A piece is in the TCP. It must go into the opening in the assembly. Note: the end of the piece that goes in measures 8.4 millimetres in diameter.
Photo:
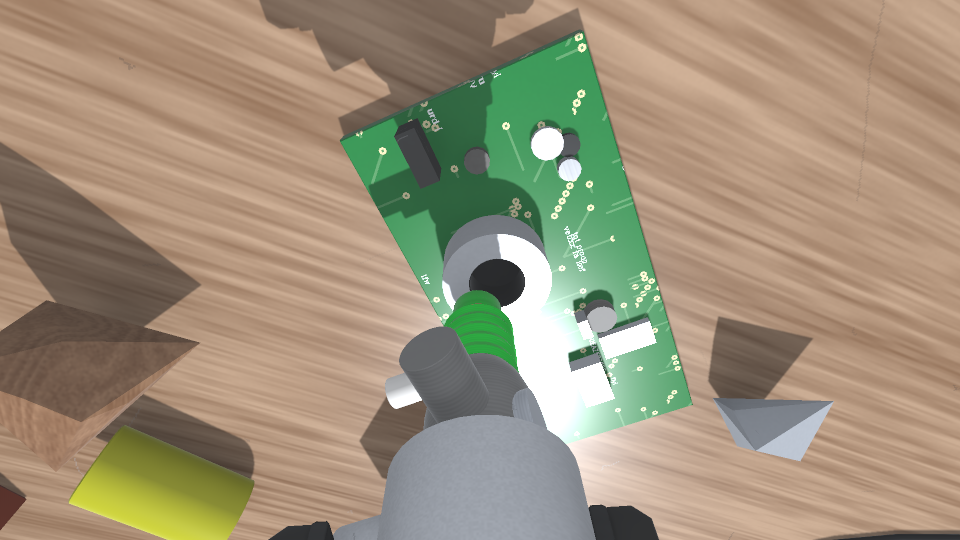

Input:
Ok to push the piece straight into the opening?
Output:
No. Move the piece 4 mm right and 4 mm to the near side. Then guide it straight in.
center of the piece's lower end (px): [477, 309]
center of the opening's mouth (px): [497, 283]
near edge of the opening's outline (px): [495, 259]
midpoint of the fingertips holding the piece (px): [460, 527]
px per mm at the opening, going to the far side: 4.9
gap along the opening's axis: 2 mm
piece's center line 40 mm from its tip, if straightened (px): [484, 516]
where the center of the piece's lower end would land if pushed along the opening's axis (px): [476, 302]
